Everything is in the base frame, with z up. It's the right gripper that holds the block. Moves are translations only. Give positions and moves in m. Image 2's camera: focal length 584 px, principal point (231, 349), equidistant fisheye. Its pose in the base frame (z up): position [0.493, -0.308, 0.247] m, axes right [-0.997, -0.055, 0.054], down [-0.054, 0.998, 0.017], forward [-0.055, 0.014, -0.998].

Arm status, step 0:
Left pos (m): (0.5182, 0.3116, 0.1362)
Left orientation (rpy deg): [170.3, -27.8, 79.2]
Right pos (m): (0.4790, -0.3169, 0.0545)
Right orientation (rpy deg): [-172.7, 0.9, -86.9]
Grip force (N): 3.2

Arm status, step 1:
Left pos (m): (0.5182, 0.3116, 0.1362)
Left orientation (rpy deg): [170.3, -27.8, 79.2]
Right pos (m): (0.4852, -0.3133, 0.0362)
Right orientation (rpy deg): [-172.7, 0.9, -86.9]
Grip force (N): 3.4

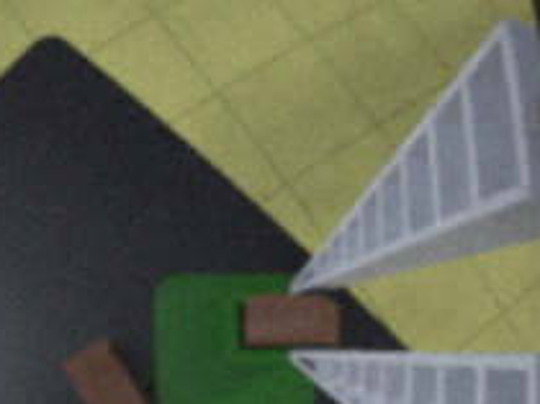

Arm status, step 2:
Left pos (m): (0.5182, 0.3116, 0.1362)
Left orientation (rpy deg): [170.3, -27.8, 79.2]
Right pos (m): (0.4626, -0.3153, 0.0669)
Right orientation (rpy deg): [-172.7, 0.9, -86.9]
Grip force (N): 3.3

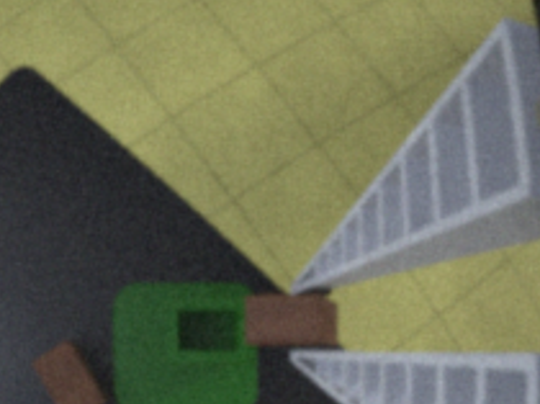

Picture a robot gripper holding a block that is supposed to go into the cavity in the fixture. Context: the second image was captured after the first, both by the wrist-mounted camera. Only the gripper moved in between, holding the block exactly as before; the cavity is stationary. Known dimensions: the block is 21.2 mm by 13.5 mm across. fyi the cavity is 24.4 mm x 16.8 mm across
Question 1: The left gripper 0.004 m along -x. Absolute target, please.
(0.5142, 0.3116, 0.1362)
